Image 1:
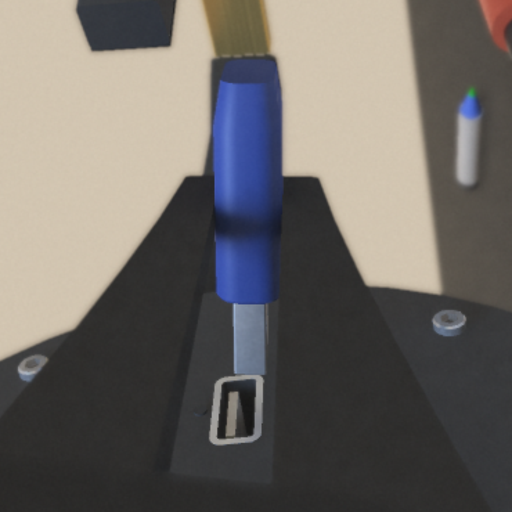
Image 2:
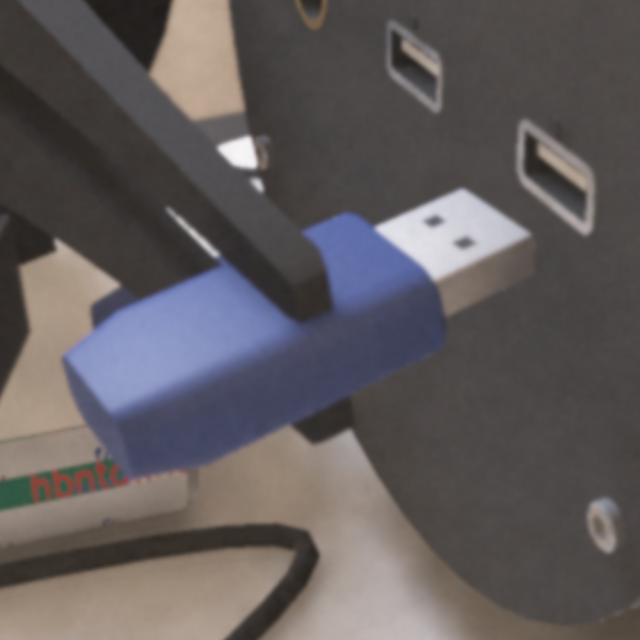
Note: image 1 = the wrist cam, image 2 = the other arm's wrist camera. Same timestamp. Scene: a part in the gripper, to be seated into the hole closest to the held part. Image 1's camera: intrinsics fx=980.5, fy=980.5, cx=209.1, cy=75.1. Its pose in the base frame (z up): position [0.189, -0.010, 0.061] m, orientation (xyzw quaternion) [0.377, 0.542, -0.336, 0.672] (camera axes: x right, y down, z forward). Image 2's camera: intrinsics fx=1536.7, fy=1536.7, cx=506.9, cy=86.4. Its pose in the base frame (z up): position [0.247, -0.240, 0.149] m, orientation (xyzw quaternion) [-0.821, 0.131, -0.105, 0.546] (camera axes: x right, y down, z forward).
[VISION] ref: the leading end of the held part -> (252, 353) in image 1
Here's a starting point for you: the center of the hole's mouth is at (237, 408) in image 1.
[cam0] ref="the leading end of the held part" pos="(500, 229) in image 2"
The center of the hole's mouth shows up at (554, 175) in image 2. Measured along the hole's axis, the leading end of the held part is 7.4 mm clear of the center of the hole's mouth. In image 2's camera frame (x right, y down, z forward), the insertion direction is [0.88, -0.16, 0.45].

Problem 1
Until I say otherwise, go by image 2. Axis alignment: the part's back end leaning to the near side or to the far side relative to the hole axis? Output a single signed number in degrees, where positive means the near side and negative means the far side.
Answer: 1.3
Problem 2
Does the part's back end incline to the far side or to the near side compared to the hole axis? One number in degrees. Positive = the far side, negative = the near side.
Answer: -1.3
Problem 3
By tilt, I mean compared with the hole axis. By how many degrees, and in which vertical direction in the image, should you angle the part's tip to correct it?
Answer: 10.7° down
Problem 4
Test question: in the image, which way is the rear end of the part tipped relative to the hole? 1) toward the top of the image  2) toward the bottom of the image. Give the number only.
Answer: 2
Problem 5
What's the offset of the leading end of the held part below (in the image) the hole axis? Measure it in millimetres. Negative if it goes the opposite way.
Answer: 4
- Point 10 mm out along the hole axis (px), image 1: (225, 350)
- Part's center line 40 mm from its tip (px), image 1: (249, 85)
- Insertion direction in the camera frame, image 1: [0.18, 0.93, 0.33]
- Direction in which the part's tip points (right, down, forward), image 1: [0.02, 0.97, 0.23]
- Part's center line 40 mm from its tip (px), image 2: (118, 405)
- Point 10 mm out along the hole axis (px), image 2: (466, 194)
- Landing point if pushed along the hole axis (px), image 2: (564, 214)
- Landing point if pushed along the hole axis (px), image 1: (260, 395)
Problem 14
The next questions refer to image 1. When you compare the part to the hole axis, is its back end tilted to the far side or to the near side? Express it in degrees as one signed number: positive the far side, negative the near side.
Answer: 5.0
